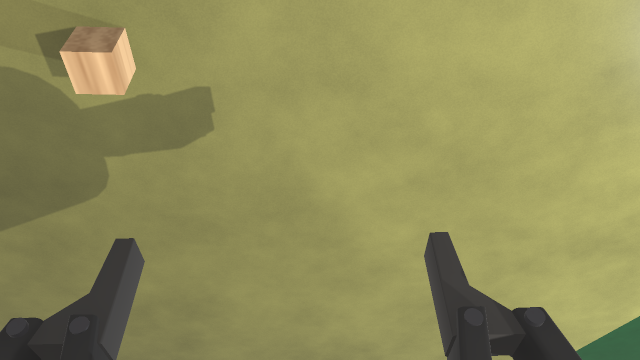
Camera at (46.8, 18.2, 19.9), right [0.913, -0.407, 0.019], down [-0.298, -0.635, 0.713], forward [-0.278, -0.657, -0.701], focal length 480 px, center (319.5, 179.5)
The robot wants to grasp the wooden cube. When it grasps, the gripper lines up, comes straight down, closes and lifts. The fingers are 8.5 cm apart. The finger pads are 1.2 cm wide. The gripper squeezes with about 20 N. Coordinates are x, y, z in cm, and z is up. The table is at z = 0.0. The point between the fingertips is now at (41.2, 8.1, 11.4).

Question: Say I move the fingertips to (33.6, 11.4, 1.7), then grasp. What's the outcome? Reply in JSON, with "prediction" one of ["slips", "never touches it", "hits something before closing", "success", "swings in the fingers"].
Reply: {"prediction": "success"}

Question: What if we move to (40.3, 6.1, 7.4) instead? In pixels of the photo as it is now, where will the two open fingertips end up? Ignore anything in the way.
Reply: (180, 199) and (399, 195)
